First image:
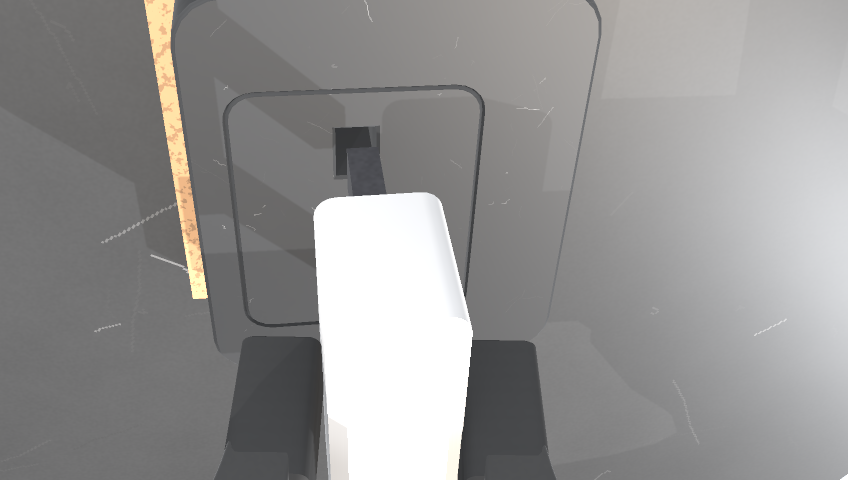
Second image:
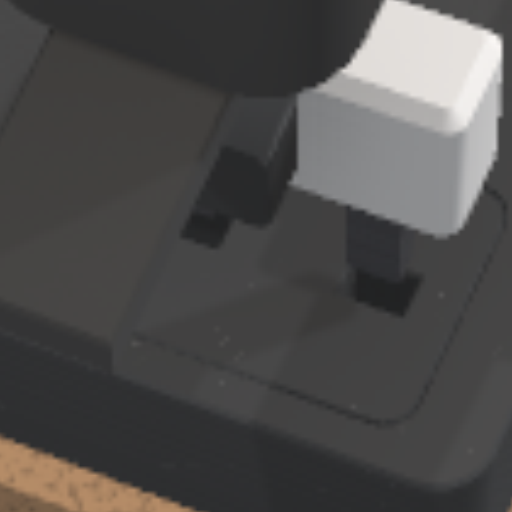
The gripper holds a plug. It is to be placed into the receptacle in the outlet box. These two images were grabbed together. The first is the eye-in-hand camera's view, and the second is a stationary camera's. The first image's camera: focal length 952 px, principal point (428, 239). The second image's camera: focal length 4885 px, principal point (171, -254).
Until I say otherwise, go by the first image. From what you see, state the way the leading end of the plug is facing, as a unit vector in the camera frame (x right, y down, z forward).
[-0.14, -0.66, 0.74]
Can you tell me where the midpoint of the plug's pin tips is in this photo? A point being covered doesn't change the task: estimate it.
(362, 229)
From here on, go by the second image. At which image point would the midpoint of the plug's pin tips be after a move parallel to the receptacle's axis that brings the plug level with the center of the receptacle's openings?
(285, 246)
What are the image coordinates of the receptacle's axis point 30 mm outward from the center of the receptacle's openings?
(288, 91)
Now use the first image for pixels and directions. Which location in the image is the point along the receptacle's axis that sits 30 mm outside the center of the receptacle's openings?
(379, 382)
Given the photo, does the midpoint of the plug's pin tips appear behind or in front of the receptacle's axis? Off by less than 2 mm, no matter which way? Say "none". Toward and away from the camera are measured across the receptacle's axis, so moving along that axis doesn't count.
none
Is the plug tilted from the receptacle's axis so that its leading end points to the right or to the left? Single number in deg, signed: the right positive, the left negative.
0
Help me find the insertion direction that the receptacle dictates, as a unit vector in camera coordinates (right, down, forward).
[-0.14, -0.66, 0.74]
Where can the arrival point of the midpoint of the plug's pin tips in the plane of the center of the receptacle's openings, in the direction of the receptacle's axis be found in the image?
(360, 214)
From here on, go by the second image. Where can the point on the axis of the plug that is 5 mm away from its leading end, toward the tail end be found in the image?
(285, 203)
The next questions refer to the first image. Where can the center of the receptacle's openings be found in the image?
(356, 217)
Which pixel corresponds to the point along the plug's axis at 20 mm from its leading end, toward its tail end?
(378, 336)
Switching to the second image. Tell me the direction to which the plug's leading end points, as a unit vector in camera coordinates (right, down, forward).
[0.01, 0.64, 0.77]
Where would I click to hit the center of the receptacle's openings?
(286, 251)
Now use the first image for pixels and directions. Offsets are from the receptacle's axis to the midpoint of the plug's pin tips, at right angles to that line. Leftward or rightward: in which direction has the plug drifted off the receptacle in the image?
Rightward
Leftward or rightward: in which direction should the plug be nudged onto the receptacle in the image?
Leftward
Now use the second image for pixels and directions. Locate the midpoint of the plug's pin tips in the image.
(285, 229)
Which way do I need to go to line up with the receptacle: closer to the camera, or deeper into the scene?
Closer to the camera.
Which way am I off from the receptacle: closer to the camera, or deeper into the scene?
Deeper into the scene.
